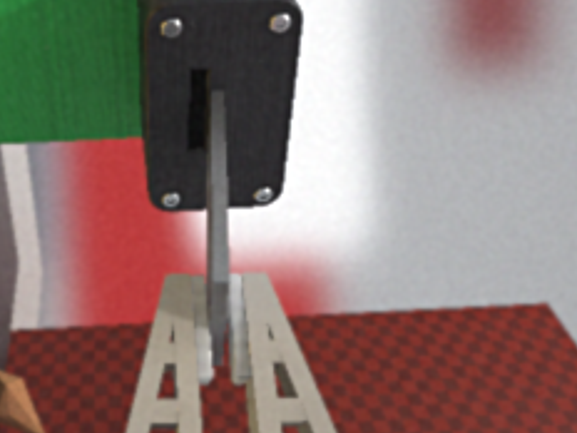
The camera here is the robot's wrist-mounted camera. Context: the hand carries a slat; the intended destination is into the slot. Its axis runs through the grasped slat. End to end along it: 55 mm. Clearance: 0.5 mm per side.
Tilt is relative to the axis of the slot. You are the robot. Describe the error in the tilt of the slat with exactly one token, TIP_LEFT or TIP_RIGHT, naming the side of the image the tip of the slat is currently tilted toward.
TIP_RIGHT
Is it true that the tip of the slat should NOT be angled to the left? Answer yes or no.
no
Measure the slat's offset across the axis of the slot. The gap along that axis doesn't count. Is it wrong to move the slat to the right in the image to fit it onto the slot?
Yes
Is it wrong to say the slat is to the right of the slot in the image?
No
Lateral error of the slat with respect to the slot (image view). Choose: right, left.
Right
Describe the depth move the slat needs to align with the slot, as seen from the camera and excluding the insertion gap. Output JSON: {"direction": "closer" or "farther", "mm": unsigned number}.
{"direction": "closer", "mm": 4}
